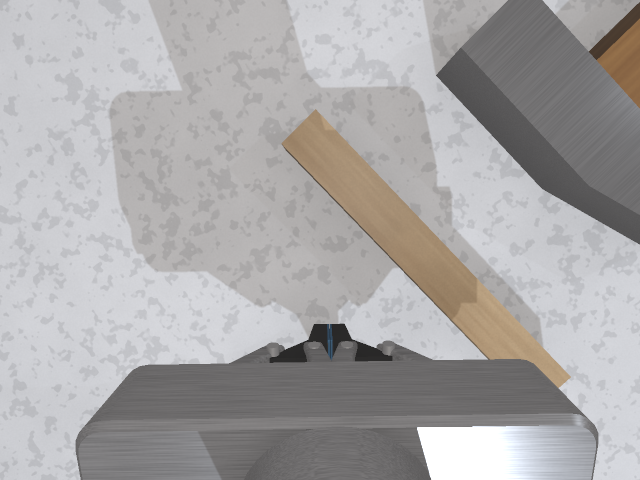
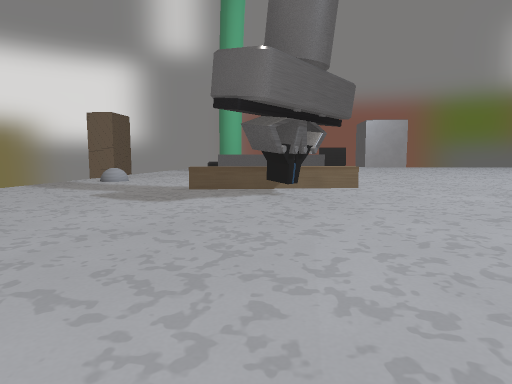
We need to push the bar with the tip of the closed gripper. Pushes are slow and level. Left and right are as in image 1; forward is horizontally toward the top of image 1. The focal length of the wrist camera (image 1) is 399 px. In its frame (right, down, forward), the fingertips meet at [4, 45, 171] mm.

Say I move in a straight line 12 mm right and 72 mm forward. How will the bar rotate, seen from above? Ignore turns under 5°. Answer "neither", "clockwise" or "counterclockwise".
clockwise

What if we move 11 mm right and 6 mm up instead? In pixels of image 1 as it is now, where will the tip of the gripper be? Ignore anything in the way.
[357, 349]

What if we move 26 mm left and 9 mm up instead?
[266, 352]

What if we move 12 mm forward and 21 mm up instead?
[330, 334]
